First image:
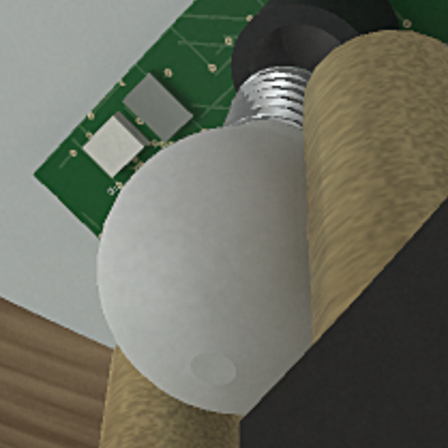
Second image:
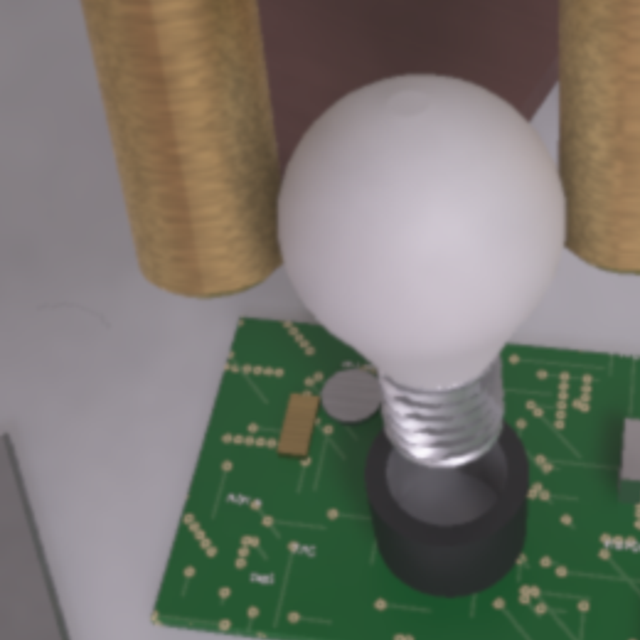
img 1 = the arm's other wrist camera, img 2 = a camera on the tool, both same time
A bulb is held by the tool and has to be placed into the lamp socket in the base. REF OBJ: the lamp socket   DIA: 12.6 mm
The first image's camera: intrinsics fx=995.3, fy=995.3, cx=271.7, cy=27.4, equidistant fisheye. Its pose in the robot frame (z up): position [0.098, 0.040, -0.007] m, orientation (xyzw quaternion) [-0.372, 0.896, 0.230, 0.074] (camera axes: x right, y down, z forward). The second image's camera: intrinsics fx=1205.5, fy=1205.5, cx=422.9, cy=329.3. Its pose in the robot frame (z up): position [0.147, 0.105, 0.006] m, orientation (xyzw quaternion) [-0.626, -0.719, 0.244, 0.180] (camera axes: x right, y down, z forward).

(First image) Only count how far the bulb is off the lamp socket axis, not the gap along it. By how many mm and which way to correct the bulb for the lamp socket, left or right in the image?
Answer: 0.7 mm left

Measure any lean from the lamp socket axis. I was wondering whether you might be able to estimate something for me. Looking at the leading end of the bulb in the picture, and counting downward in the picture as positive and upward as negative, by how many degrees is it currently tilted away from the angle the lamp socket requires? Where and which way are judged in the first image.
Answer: -2.9°

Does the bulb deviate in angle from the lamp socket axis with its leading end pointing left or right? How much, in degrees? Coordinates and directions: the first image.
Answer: Left, 8.7°

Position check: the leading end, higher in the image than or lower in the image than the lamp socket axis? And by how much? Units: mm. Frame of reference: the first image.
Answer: Lower, 0.6 mm

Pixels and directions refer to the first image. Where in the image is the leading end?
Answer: [288, 113]

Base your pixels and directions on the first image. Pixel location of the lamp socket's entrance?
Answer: [303, 76]

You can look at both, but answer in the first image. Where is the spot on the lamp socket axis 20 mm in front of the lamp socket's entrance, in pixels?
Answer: [244, 161]

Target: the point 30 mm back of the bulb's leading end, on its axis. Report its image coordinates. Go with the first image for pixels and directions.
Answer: [234, 297]

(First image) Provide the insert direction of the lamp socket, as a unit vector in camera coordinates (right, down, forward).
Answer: [0.30, -0.36, 0.88]

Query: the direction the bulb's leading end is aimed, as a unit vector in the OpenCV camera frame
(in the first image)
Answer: [0.16, -0.42, 0.90]

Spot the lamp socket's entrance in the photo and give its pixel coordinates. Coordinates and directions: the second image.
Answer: [446, 470]

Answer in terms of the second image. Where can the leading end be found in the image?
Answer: [444, 422]

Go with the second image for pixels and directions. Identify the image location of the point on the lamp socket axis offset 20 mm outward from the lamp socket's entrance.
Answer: [439, 364]

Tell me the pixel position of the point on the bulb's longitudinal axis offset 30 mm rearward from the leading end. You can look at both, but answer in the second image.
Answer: [417, 187]

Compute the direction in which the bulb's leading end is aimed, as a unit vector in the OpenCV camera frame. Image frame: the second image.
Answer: [0.09, 0.69, 0.71]

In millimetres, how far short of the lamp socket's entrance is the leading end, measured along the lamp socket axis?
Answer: 8.1 mm

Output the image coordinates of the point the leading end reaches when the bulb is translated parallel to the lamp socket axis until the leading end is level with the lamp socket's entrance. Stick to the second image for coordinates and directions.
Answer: [447, 462]

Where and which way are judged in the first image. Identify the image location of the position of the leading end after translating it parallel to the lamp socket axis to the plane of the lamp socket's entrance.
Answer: [309, 82]
